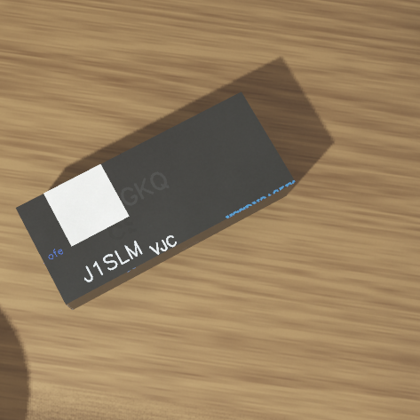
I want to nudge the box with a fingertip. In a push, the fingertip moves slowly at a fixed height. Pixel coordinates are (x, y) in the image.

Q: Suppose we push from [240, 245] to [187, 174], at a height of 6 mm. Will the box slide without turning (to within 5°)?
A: No.
